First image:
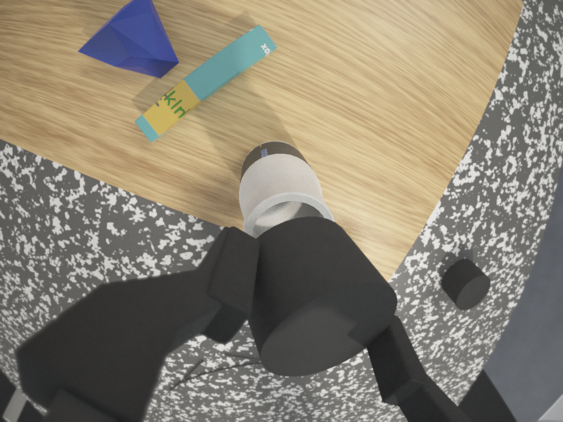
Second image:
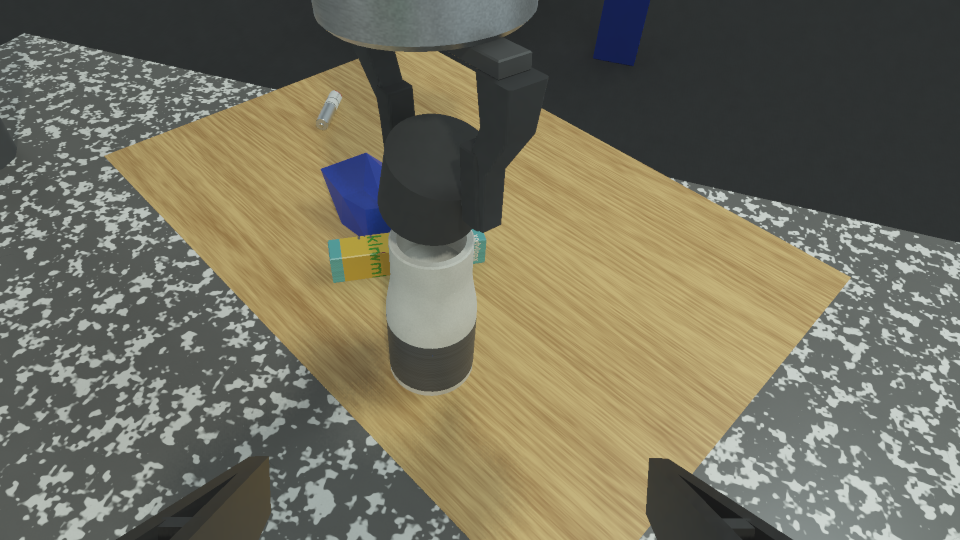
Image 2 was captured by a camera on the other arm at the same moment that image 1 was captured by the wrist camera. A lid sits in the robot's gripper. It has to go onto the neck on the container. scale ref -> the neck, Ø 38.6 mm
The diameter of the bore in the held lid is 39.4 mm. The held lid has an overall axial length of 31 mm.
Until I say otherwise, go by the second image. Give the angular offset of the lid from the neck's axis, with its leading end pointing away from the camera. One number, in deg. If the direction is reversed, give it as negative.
13
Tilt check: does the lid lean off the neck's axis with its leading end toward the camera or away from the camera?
Away
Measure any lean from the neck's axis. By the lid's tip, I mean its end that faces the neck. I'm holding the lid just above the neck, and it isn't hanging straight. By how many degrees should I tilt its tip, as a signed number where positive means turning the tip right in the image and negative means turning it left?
9°
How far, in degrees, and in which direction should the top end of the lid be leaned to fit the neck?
9° to the left
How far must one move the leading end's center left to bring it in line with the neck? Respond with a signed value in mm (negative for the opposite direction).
-1.2
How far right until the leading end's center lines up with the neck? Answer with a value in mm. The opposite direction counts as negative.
1.2
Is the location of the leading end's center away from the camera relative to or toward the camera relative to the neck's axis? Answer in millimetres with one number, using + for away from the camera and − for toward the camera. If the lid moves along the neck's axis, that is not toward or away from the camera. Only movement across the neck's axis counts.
-0.8
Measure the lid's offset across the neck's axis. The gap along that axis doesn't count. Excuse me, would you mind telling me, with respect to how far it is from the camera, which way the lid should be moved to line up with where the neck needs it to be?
Farther from the camera
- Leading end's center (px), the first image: [295, 268]
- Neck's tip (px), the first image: [290, 237]
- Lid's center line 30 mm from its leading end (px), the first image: [332, 334]
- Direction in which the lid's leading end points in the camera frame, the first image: [-0.32, -0.51, 0.80]
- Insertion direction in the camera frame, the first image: [-0.09, -0.40, 0.91]
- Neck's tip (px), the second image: [431, 237]
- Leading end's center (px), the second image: [428, 203]
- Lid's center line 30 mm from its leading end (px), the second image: [440, 156]
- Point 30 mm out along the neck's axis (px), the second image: [431, 184]
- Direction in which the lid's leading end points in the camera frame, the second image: [-0.21, 0.50, 0.84]
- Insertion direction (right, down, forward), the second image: [-0.05, 0.69, 0.72]
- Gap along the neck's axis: 20.5 mm
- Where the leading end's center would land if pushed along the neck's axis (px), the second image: [428, 238]
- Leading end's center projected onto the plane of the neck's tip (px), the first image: [288, 239]
